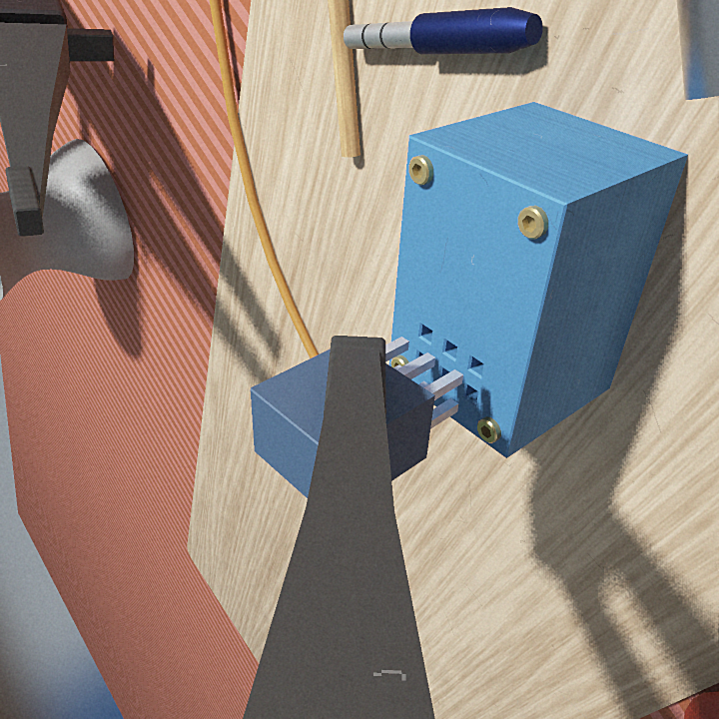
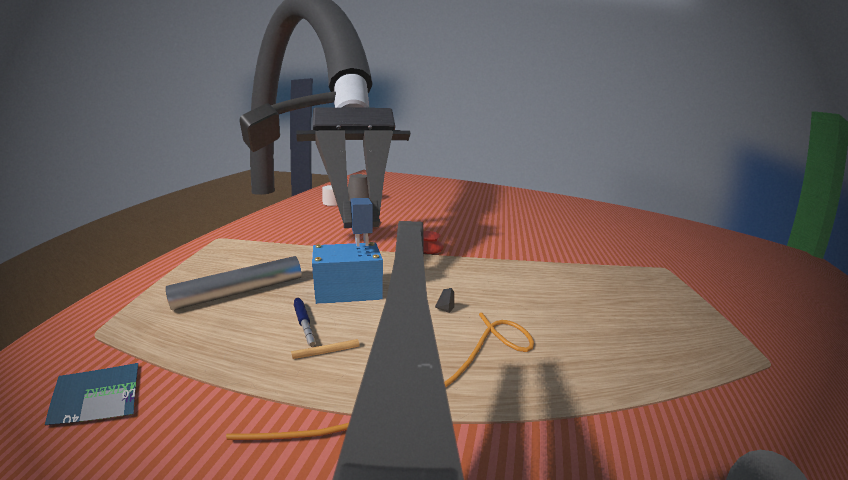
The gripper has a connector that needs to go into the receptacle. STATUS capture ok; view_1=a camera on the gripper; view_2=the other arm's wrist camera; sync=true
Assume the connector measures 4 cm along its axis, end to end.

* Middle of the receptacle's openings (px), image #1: (447, 363)
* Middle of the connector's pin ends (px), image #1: (429, 373)
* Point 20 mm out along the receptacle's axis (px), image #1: (384, 397)
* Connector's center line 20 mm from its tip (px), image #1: (364, 411)
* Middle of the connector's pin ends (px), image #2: (361, 242)
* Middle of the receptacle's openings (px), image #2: (363, 251)
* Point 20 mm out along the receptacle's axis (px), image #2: (363, 231)
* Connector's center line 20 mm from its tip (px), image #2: (361, 221)
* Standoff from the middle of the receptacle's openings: 8 mm
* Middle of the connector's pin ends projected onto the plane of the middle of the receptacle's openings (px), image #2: (361, 250)
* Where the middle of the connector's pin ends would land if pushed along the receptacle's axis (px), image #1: (454, 360)
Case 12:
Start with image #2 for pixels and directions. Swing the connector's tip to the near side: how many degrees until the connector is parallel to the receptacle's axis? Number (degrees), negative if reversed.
-2
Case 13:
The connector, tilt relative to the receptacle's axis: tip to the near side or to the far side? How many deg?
2° to the near side
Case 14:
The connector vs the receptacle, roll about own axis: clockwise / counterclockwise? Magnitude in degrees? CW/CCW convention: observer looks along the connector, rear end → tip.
1° counterclockwise
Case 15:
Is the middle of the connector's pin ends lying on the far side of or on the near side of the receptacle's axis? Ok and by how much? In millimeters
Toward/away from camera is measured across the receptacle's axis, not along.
2 mm to the far side
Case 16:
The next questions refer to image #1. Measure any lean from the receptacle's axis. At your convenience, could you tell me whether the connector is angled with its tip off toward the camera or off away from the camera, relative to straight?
Away
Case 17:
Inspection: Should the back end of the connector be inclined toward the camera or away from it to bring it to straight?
The back end should be inclined 2° away from the camera.
